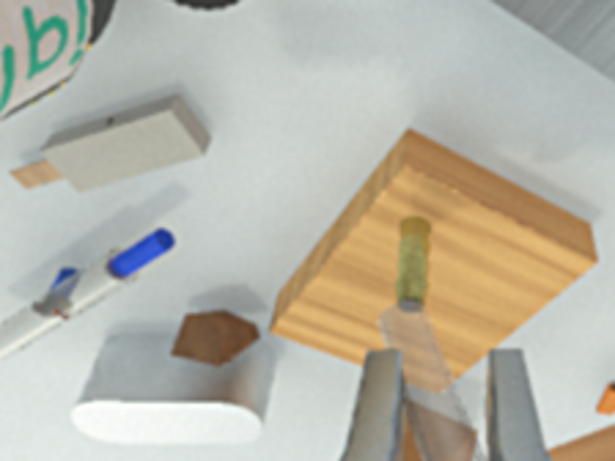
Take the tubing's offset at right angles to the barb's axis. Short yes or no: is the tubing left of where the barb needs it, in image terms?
Yes

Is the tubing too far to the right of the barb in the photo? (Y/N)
N

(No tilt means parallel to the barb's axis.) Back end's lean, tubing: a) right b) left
a
